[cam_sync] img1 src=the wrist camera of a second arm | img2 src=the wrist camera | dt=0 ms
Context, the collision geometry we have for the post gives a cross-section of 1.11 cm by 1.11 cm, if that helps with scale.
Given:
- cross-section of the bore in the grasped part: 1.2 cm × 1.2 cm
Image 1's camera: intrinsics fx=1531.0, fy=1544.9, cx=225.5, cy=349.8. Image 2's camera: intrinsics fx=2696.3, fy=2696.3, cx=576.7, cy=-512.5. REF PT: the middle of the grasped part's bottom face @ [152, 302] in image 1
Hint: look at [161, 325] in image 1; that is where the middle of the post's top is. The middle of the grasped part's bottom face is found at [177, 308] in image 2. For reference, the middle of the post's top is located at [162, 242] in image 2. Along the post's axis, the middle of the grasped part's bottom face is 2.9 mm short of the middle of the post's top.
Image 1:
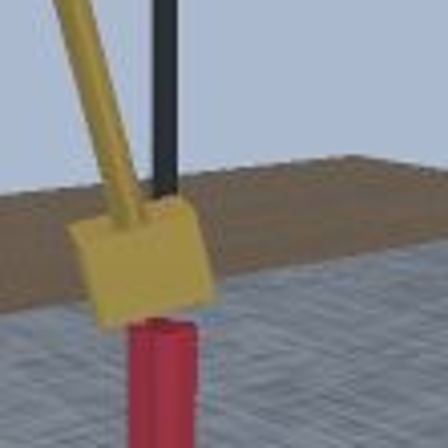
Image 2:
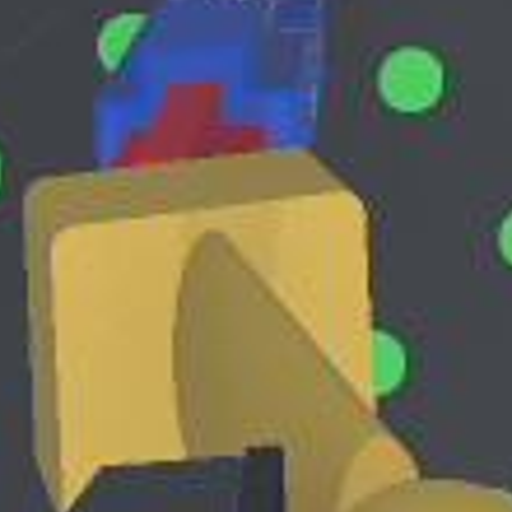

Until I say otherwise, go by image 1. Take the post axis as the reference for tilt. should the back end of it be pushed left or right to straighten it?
right

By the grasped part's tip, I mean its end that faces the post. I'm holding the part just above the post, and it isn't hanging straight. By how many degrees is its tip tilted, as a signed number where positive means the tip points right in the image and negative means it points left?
15°

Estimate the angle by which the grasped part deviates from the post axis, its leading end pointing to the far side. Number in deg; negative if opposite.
1

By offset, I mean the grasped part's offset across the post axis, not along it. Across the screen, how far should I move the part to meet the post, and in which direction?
1.5 mm to the right

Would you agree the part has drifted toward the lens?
No

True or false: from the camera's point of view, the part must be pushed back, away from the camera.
False

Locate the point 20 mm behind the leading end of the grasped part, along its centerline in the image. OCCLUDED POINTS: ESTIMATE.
[121, 185]

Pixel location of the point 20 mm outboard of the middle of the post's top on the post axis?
[161, 203]

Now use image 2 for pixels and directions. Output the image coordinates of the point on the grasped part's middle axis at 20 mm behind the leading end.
[234, 393]

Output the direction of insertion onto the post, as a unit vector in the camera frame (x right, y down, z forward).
[-0.06, 0.04, 1.00]

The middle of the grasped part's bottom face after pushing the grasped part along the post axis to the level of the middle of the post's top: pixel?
[180, 297]

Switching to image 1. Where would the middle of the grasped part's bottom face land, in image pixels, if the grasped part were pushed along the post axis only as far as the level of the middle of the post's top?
[152, 319]

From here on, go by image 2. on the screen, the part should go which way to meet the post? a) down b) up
b

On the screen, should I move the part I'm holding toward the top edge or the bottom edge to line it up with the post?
top
